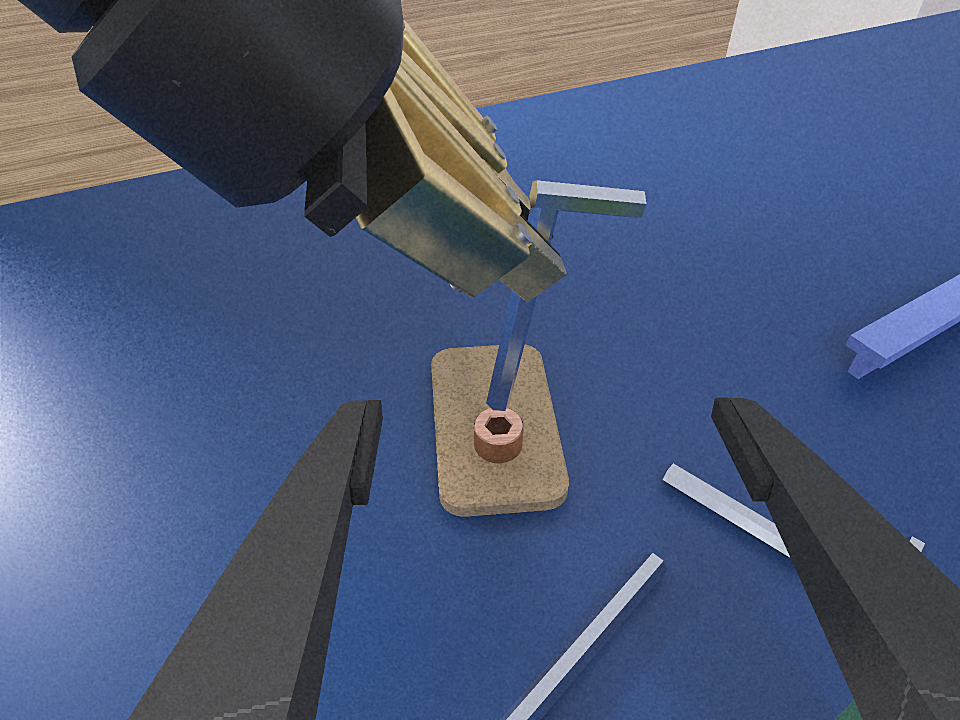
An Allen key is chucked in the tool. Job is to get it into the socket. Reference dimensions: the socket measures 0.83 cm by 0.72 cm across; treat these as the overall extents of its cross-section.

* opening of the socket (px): (498, 424)
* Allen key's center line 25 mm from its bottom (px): (513, 339)
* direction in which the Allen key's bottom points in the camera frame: [-0.16, 0.78, 0.61]
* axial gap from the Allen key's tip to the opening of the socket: 13.2 mm
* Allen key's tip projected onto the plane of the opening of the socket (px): (496, 432)
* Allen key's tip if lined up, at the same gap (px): (499, 396)
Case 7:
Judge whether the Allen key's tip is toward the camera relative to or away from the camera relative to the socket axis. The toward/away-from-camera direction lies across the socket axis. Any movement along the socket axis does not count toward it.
toward
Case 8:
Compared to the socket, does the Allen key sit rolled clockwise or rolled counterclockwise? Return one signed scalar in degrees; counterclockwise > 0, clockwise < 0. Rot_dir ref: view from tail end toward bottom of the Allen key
2
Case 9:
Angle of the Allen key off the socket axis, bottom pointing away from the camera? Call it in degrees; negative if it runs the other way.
-7
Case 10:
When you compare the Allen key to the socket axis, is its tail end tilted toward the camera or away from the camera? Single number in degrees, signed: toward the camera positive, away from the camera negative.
-7
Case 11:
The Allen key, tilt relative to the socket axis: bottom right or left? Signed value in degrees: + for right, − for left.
-9
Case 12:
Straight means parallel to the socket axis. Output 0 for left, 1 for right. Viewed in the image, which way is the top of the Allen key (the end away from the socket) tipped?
1
